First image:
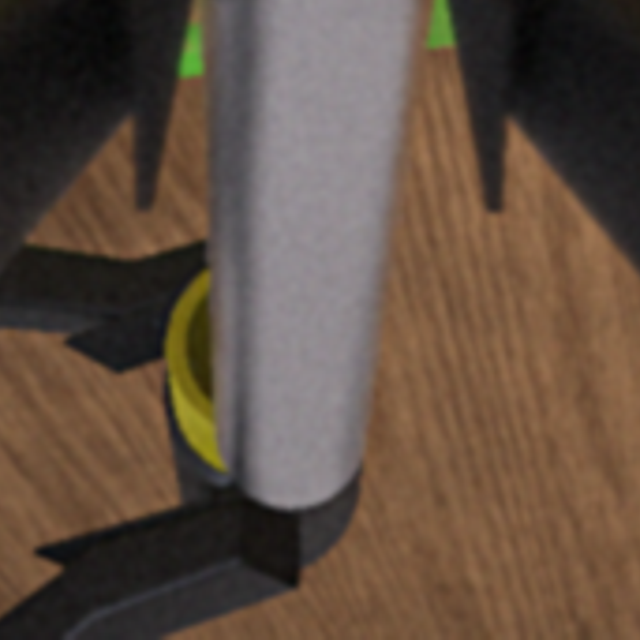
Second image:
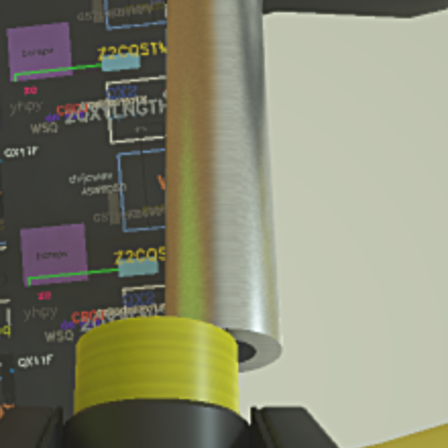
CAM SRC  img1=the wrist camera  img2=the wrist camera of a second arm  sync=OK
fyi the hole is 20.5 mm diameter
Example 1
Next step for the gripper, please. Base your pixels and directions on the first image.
Shift the held object 3 mm left and 11 mm farther from the camera. Then slide it straight in.
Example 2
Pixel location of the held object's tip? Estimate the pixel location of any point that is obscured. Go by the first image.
(291, 423)
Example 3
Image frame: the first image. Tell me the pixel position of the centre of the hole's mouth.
(262, 339)
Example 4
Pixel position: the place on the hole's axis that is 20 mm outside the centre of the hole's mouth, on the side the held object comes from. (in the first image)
(258, 262)
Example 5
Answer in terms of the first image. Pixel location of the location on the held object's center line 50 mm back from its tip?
(303, 216)
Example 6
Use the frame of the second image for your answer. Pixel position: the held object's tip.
(222, 353)
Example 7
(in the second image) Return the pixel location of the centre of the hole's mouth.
(156, 347)
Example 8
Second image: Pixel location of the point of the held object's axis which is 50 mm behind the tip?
(216, 109)
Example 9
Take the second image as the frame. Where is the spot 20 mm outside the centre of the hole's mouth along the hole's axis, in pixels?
(156, 235)
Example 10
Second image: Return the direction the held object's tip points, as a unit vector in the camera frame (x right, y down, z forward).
[-0.01, 0.93, -0.37]
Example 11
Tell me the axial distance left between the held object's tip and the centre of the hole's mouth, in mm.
0 mm
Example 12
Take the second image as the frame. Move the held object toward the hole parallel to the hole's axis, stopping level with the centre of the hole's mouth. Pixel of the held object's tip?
(222, 355)
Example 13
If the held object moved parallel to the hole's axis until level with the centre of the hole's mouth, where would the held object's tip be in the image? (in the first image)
(291, 425)
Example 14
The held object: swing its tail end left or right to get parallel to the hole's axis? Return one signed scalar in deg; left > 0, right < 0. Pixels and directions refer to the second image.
0
